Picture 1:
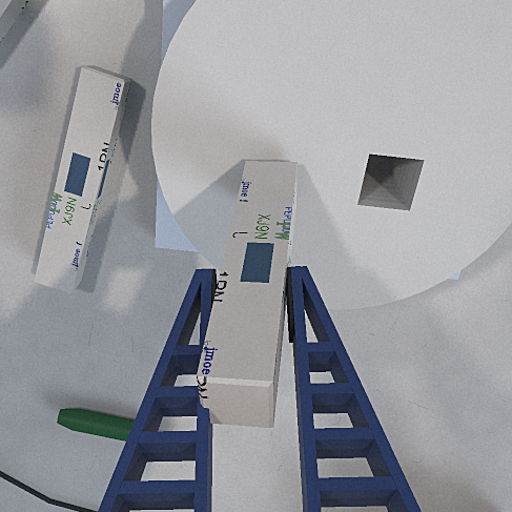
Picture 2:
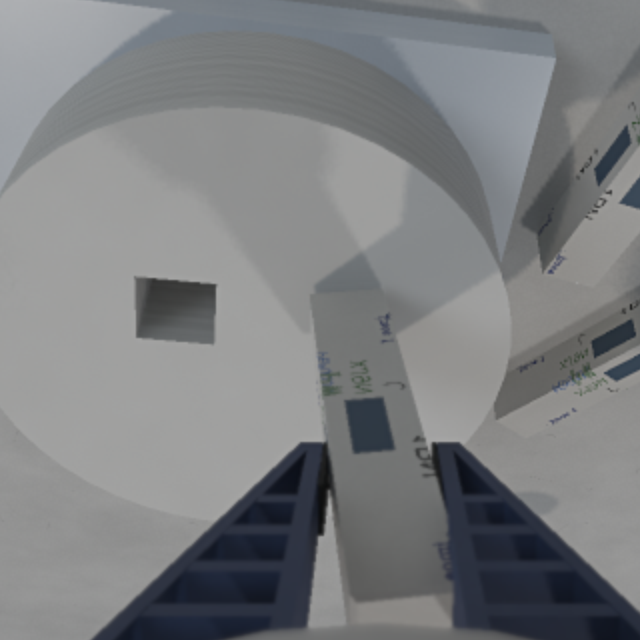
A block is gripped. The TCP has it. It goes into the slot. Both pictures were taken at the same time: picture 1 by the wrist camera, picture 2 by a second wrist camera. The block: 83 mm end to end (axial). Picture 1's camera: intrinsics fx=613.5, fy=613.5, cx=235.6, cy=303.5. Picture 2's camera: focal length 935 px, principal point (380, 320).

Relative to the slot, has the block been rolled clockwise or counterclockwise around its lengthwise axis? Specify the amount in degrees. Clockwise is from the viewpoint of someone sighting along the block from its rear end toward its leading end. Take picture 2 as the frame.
8° counterclockwise
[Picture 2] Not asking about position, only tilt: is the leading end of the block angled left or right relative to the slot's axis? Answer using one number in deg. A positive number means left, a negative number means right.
+4
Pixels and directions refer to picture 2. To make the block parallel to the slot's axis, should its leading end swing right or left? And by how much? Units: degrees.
4° right
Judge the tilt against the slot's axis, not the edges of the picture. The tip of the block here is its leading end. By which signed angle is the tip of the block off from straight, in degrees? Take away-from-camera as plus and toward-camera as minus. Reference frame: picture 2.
+10°
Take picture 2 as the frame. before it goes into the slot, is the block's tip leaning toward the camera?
no
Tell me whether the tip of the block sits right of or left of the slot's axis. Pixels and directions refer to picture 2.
Right
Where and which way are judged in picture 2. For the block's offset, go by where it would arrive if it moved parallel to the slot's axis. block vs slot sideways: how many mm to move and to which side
35.2 mm, left
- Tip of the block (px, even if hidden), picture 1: (271, 182)
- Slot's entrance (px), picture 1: (390, 183)
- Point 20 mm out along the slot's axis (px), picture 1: (402, 211)
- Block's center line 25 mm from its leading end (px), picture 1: (263, 232)
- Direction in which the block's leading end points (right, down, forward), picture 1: [0.13, -0.68, 0.72]
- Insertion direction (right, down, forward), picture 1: [0.03, -0.56, 0.83]
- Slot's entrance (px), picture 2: (175, 311)
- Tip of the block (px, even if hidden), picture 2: (347, 321)
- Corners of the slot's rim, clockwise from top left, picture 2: (134, 276), (216, 284), (214, 344), (136, 338)
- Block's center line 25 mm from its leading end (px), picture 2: (360, 388)
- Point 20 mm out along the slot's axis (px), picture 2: (160, 377)
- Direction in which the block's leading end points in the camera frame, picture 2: [-0.13, -0.49, 0.86]
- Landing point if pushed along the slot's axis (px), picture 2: (347, 315)
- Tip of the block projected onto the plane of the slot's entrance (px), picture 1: (271, 179)
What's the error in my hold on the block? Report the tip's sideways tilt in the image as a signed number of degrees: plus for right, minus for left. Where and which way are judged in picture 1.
8°
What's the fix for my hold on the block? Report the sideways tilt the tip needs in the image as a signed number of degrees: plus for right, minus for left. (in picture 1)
-8°
